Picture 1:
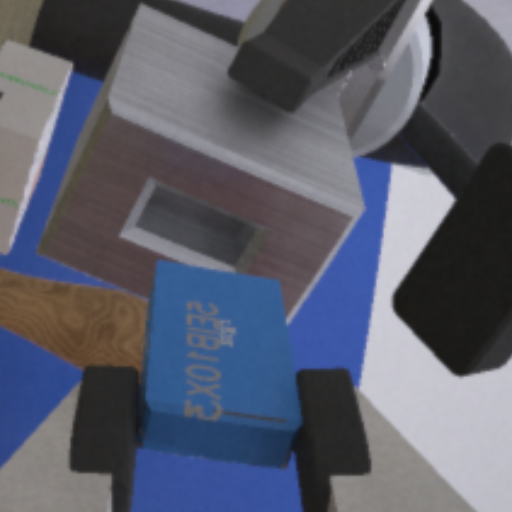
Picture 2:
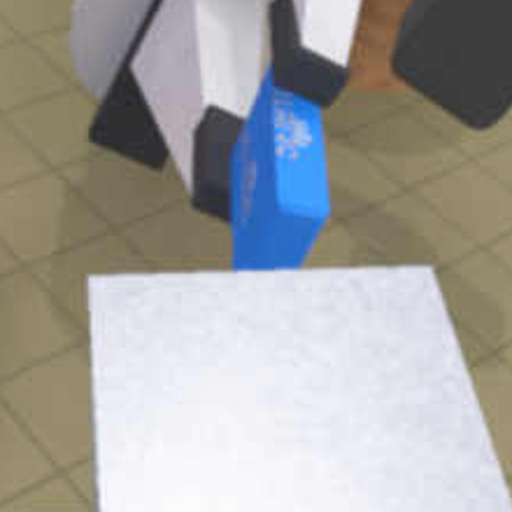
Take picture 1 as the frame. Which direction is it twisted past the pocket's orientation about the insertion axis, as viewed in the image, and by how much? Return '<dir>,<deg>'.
counterclockwise,14
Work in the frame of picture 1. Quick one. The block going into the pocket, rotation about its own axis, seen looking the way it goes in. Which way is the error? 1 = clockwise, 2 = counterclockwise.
2
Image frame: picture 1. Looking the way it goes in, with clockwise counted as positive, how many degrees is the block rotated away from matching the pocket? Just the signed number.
-14
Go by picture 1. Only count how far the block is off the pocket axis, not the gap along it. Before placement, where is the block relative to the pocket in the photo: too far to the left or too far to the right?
It's too far to the right.
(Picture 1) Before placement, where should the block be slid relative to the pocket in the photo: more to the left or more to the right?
It should be slid more to the left.
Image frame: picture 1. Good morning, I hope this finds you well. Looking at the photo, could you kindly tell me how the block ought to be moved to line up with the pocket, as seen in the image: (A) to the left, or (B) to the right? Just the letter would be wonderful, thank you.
A
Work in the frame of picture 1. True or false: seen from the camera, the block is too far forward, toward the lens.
True
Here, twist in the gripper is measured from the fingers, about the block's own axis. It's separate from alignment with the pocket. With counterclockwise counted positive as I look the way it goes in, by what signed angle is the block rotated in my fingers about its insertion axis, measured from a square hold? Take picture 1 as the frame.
-10°
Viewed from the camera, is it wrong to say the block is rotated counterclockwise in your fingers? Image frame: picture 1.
Yes
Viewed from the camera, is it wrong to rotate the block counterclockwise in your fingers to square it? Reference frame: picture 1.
No
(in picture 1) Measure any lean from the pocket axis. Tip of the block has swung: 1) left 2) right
1
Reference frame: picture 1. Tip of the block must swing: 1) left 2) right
2
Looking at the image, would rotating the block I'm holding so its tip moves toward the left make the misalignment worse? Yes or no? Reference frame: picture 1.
Yes
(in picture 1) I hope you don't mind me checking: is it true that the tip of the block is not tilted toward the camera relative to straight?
Yes
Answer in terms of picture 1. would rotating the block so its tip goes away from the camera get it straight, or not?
no
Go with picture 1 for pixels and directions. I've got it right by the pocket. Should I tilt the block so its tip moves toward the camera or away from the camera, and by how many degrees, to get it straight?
Tip toward the camera, 6°
